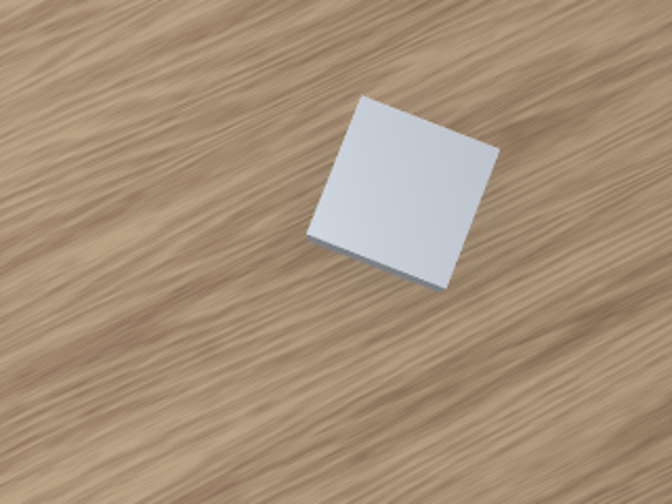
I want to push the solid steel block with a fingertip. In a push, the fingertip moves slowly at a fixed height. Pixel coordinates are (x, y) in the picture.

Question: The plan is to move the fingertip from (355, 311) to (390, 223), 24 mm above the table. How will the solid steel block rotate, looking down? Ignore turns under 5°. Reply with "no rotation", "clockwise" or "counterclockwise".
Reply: no rotation
